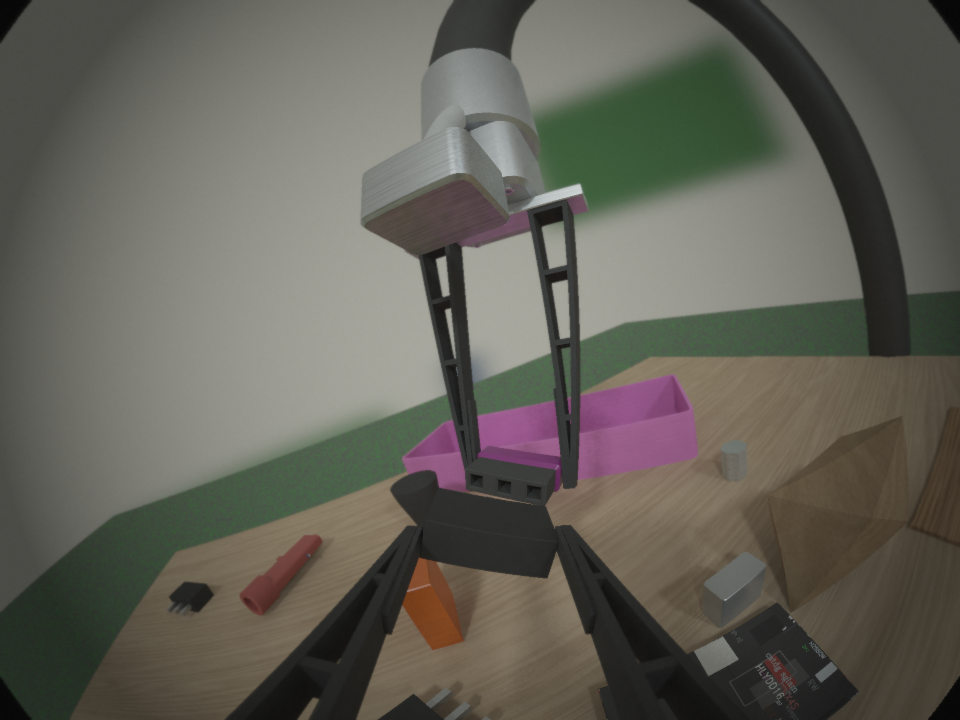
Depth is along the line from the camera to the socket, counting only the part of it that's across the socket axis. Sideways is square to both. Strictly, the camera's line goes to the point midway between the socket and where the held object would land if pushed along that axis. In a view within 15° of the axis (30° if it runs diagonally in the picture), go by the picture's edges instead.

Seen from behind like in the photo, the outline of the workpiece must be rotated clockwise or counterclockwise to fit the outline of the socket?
counterclockwise
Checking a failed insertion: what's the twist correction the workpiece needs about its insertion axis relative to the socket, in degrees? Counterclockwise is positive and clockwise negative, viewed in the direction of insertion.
10°
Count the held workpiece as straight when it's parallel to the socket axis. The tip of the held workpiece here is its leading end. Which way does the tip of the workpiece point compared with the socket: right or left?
Left
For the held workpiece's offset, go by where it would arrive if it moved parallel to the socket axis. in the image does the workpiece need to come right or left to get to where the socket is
right
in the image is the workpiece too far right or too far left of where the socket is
too far left
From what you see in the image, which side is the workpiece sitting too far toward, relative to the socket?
The left
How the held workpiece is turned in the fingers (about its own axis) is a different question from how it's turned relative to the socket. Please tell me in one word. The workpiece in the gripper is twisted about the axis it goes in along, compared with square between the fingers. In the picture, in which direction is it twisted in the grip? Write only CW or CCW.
CW
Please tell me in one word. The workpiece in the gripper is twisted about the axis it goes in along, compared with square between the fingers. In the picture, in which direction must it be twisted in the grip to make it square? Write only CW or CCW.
CCW
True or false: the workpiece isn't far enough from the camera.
False
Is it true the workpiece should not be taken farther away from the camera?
Yes
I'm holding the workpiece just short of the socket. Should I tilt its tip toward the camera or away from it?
Toward the camera.
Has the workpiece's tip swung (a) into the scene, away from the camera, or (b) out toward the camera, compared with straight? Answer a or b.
a
